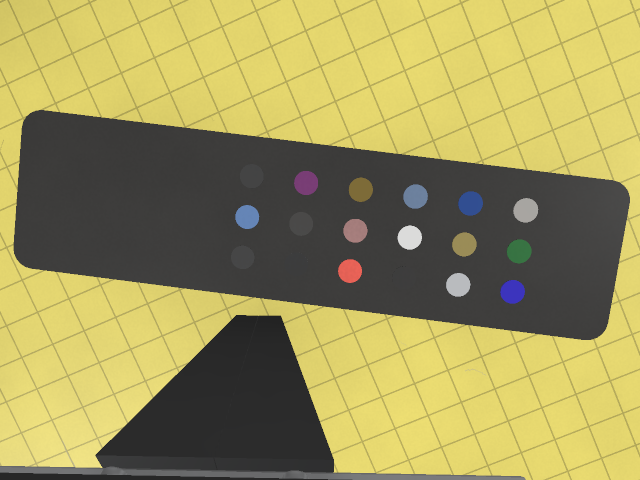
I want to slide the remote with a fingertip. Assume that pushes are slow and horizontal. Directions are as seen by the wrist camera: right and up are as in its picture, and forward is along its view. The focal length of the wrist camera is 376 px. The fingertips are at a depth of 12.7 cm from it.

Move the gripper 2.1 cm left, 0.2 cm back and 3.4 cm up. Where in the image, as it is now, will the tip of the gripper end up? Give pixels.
[196, 223]

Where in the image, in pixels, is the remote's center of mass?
[315, 224]

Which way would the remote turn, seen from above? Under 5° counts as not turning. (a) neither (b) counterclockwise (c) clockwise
c
